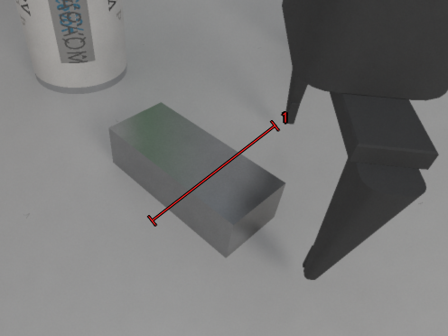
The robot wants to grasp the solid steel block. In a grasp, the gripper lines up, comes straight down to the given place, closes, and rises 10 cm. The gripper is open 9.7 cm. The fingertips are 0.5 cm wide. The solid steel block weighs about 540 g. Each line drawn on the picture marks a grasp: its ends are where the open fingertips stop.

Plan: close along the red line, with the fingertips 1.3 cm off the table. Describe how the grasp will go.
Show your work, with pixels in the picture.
Open fingertips: [152, 220] and [274, 125]
Way in: clear.
The fingers overlap it by 1.1 cm from their tips.
Width at the pads: 3.5 cm
Once gripped, the pads press on it about 5° from head-on.
Weight: about 540 g
Center of mass: [189, 171], 1.0 cm horizontally from the middle of where it's gripped
The pads can hold that.
Answer: It's held firmly, and lifts cleanly.
